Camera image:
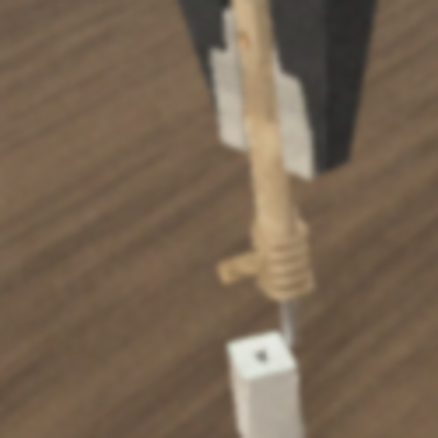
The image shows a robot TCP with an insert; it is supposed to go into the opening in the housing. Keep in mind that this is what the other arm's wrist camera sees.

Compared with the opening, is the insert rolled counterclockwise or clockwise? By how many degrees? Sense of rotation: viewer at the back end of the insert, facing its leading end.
Can't tell exactly from this view: somewhere between 0.0 deg and 61.0 deg counterclockwise. A closer look or another angle would help.

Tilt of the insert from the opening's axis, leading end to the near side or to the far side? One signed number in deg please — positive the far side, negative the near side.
-1.3

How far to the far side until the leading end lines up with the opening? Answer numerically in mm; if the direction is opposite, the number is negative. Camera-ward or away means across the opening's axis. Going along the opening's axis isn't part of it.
3
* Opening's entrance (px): (261, 355)
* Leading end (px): (292, 342)
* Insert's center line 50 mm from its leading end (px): (261, 78)
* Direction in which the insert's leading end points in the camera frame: [0.07, 0.87, 0.49]
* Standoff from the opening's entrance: 4 mm
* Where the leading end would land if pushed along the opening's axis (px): (294, 361)
